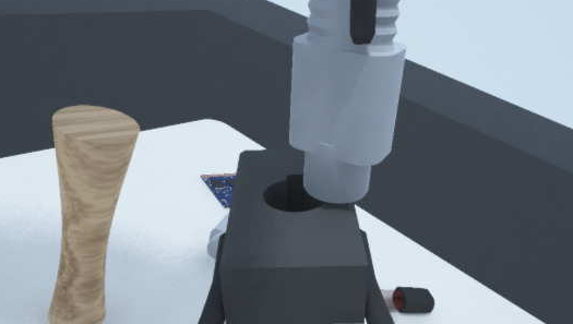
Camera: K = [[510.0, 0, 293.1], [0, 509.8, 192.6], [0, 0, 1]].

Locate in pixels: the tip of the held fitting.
[335, 187]
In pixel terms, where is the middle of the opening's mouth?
[295, 194]
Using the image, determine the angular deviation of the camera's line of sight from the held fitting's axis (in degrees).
61 degrees
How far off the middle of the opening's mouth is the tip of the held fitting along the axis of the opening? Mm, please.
1.7 mm
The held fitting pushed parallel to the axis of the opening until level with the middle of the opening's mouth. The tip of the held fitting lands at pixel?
[335, 193]
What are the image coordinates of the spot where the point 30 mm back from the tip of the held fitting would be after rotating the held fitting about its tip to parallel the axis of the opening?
[338, 63]
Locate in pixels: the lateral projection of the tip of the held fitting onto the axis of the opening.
[295, 188]
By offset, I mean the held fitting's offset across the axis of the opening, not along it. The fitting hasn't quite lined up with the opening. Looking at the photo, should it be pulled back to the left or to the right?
It should be pulled back to the left.
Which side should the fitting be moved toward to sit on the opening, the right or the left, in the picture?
left
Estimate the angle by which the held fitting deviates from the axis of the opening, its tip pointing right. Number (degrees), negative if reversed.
-4
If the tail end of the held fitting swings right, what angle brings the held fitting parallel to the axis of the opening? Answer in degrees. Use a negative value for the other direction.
-4
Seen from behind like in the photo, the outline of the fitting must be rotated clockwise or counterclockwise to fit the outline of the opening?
counterclockwise
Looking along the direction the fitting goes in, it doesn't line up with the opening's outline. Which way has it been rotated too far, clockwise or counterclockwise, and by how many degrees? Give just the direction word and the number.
clockwise 31
